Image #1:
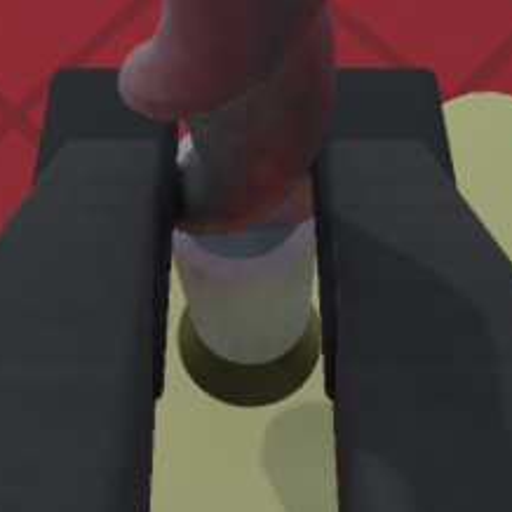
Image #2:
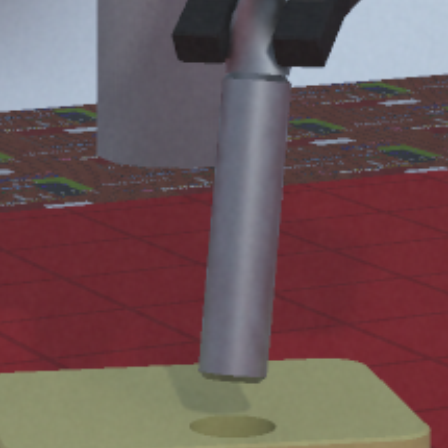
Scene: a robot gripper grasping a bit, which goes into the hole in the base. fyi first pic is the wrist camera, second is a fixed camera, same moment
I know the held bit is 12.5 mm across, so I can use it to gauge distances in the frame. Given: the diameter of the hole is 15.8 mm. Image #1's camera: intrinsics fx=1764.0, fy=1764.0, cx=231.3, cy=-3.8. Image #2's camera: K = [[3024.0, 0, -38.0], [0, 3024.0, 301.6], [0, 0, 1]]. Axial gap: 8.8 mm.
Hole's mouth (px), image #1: (249, 336)
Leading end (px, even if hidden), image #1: (250, 305)
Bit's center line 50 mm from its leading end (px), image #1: (241, 208)
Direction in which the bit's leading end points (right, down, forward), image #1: [0.02, 0.32, 0.95]
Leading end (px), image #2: (232, 380)
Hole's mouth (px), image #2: (232, 426)
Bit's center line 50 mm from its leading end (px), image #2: (254, 106)
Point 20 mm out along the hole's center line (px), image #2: (232, 319)
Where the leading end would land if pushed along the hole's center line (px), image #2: (232, 426)
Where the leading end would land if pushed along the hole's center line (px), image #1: (250, 333)

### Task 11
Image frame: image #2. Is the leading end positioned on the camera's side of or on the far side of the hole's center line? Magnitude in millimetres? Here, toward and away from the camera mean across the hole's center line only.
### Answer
Camera's side, 0.3 mm

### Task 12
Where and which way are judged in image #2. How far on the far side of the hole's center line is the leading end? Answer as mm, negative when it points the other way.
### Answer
-0.3

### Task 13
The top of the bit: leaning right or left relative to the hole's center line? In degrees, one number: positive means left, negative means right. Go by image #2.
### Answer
-5

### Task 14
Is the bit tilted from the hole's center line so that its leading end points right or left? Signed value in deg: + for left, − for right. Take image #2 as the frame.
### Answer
5

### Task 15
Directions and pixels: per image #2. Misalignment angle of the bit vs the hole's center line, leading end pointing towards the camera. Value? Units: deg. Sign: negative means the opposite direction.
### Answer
11

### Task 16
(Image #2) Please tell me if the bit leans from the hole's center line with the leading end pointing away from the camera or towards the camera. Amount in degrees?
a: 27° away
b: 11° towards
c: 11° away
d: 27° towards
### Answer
b
